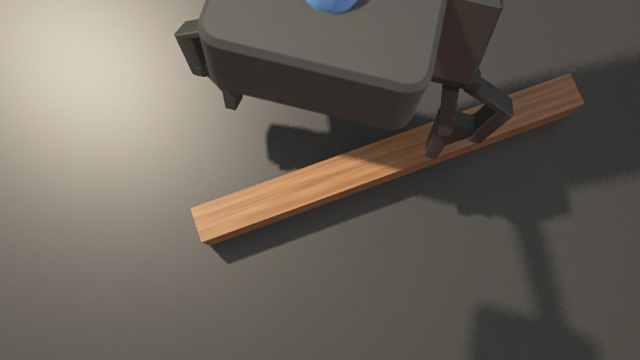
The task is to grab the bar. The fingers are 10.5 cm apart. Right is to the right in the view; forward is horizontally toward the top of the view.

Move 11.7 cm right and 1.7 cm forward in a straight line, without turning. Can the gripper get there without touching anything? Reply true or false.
true
